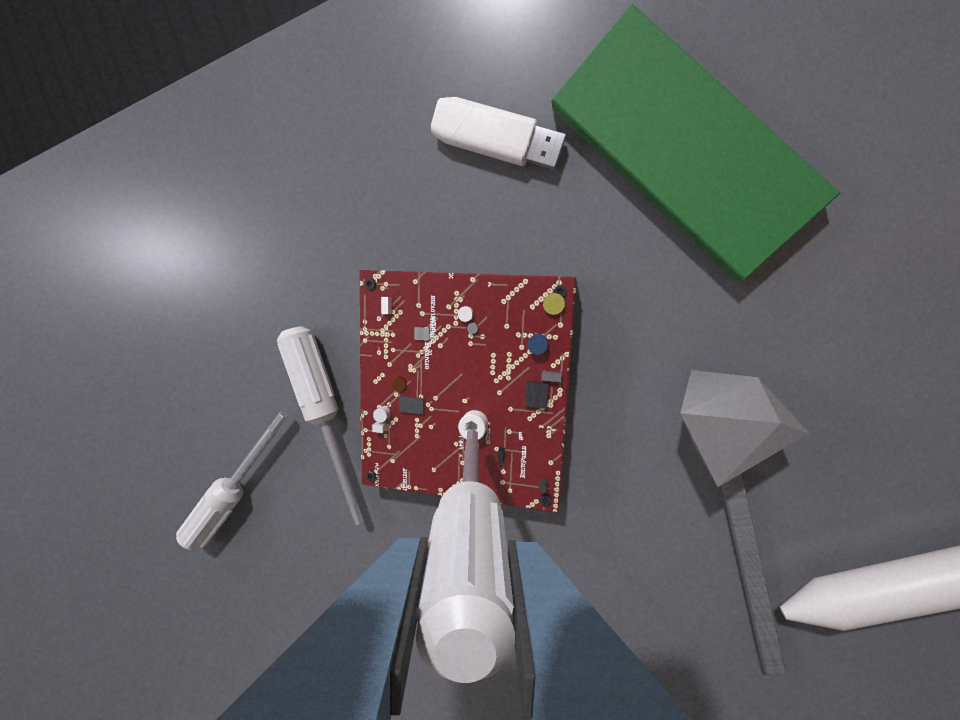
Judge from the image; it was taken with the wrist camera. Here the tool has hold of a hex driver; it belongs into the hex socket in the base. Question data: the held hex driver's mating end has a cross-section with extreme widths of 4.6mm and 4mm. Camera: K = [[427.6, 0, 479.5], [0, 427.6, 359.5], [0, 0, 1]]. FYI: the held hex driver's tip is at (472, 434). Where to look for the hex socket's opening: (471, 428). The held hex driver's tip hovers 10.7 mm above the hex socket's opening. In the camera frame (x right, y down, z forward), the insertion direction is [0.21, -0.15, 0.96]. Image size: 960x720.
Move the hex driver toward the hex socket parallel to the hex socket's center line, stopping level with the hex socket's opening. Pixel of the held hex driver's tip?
(478, 425)
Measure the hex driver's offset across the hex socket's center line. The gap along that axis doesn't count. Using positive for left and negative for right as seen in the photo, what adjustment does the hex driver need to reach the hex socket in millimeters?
+2.9 mm
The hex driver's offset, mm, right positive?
2.9 mm
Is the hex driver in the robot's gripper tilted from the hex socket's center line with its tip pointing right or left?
Left
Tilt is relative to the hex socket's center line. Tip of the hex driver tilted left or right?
Left
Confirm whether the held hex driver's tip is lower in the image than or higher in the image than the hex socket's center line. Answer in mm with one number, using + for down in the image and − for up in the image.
-1.2
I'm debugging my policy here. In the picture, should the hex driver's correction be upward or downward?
Downward
